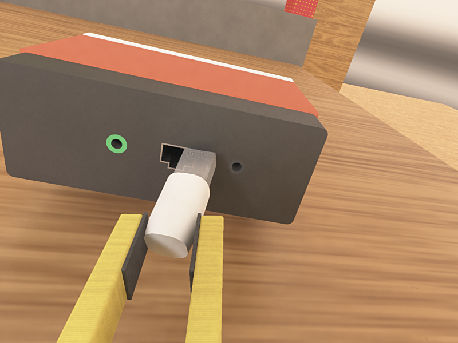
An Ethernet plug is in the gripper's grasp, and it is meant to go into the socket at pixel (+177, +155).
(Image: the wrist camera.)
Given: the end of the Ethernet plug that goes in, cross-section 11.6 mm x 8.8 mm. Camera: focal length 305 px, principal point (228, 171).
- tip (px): (200, 156)
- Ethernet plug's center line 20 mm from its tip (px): (184, 197)
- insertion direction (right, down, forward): [0.00, -0.49, 0.87]
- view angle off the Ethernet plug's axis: 47°
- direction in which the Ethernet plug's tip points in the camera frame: [0.20, -0.71, 0.67]
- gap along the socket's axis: 2 mm
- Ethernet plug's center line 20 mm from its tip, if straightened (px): (195, 184)
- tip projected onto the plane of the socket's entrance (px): (201, 154)

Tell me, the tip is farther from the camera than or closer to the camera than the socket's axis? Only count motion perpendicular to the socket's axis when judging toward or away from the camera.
closer

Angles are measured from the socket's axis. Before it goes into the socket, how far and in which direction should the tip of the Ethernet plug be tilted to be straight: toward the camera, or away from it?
20° away from the camera

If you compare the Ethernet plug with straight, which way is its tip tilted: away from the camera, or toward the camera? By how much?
Toward the camera, 20 degrees

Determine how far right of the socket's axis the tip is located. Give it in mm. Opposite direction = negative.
8

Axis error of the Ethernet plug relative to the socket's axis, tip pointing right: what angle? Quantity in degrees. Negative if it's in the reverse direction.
7

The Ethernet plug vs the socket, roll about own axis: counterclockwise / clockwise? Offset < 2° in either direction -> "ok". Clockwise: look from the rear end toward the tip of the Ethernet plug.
counterclockwise
